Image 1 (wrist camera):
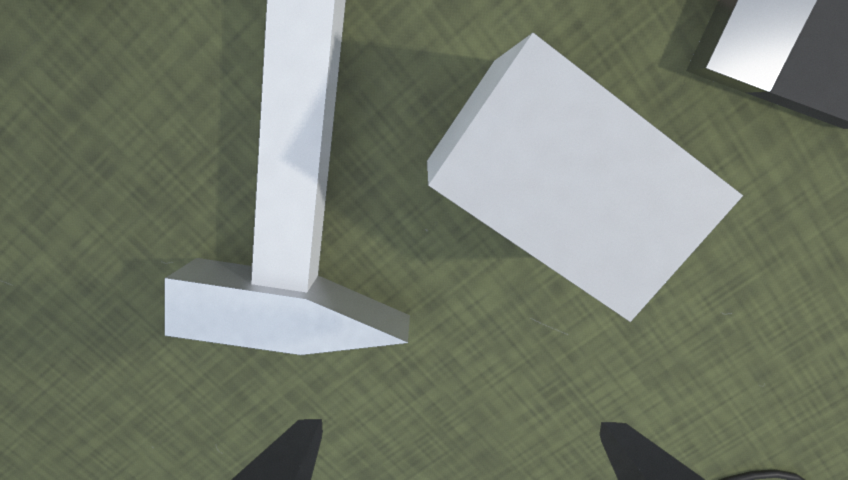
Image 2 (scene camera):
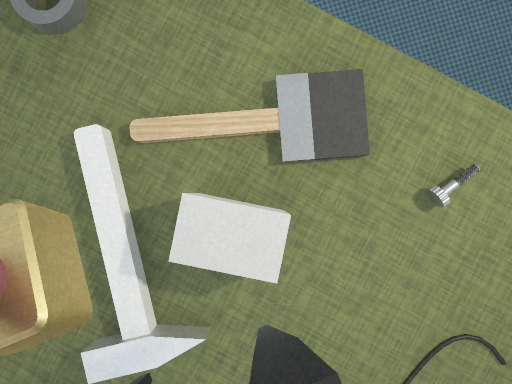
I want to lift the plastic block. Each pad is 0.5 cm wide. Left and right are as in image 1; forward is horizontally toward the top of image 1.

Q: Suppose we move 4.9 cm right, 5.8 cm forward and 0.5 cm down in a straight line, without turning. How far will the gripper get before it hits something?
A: All the way
